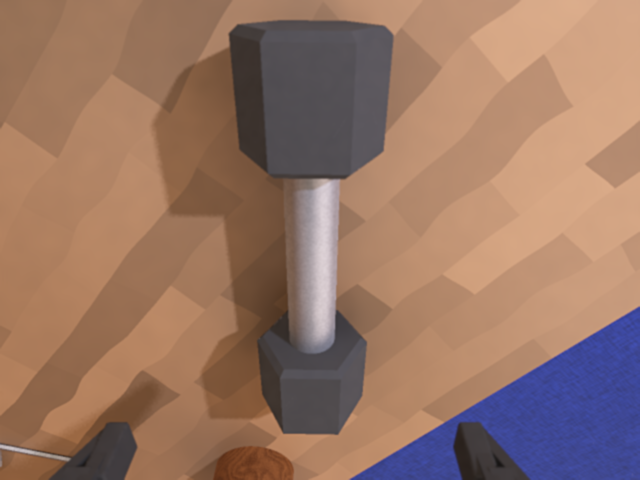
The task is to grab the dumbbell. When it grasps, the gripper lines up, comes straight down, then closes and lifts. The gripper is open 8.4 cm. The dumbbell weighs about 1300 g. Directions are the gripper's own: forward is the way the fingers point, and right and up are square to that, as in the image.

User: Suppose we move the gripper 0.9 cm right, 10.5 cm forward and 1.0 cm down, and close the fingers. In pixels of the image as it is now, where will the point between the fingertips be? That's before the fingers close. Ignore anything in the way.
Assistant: (328, 250)

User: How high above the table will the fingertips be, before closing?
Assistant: 2.0 cm

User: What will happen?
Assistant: It's held firmly, and lifts cleanly.

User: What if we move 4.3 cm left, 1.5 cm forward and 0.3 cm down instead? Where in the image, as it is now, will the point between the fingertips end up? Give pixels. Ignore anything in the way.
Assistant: (154, 394)

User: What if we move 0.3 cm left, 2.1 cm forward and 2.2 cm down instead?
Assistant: (290, 418)

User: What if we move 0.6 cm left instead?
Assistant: (269, 434)

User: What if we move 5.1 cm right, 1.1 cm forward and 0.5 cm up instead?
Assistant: (479, 389)
